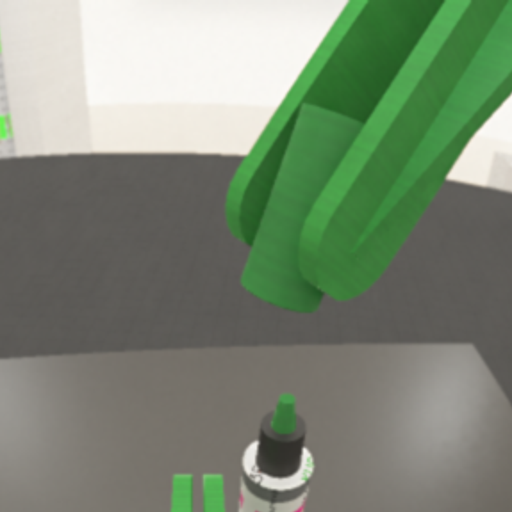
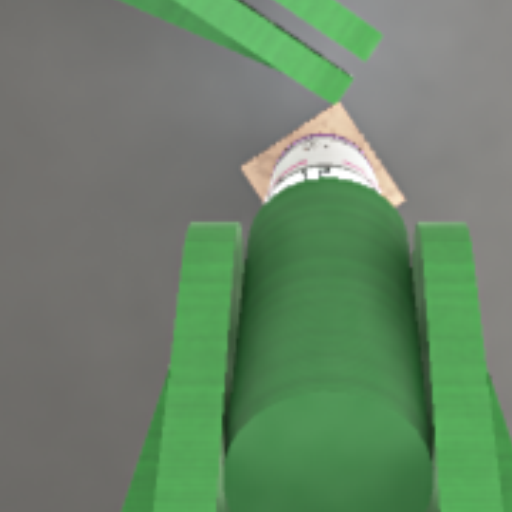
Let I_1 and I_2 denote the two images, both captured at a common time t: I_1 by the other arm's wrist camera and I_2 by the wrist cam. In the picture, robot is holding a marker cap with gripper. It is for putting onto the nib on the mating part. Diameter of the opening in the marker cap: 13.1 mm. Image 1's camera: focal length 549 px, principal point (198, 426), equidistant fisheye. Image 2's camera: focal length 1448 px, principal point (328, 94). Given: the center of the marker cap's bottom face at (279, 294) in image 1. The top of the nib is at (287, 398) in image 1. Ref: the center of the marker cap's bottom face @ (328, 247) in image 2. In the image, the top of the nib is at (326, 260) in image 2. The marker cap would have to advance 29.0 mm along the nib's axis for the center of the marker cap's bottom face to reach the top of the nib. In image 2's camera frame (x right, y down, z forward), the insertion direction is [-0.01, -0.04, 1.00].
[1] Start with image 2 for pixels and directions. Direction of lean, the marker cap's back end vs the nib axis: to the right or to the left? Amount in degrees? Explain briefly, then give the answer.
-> Leading end at (328, 247)
30 mm back along its center line: (328, 441)
If it were straight, that would be at (331, 306)
The difference has a component of 3.0 px to the left
At about 13.44 px/mm, that's 3.0 / 13.44 = 0.2 mm
Its back end leans asin(0.2 / 30) = 0° that way
Answer: 0 degrees
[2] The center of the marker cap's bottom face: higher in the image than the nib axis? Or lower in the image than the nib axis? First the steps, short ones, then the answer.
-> Leading end at (328, 247), nib at (326, 260)
Gap along the axis ≈ 29.0 mm
Pushed straight on, it lands at (326, 211)
Its miss has a component of 49.5 px toward the top of the picture
Scale that way ≈ 8.7 px/mm
Offset = 49.5 / 8.7 = 5.7 mm
Answer: higher
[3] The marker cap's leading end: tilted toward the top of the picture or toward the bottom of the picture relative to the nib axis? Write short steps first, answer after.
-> Leading end at (328, 247)
30 mm back along its center line: (328, 441)
If it were straight, that would be at (331, 306)
The difference has a component of 141.0 px toward the bottom of the picture
At about 13.33 px/mm, that's 141.0 / 13.33 = 10.6 mm
Its back end leans asin(10.6 / 30) = 21° that way, so its leading end points toward the top of the picture
Answer: up
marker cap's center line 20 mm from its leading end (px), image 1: (317, 194)
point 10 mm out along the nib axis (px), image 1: (292, 363)
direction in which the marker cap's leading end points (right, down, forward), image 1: [-0.29, 0.80, 0.53]
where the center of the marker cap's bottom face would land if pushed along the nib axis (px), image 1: (267, 408)
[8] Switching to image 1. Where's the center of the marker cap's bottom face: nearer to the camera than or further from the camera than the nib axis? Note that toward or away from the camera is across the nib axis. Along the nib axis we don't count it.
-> nearer
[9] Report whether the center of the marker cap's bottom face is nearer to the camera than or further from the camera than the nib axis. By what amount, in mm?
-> 4.0 mm nearer
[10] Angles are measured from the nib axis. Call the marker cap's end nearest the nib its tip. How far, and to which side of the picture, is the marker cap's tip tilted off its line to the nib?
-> 15° to the left
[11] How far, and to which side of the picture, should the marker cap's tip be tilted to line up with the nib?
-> 15° to the right
